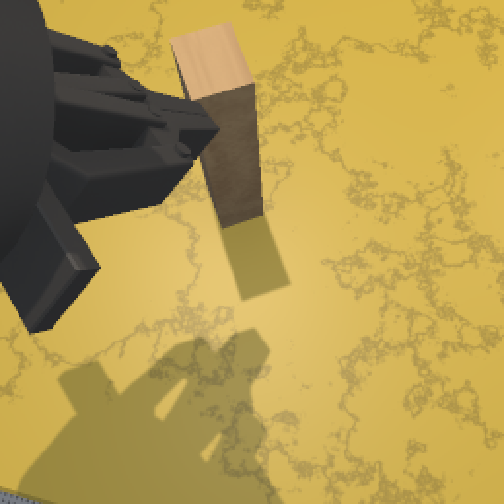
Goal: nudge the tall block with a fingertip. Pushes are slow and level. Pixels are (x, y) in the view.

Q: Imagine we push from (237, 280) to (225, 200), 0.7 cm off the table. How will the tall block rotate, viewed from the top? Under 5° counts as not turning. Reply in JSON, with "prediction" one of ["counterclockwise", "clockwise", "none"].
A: {"prediction": "clockwise"}
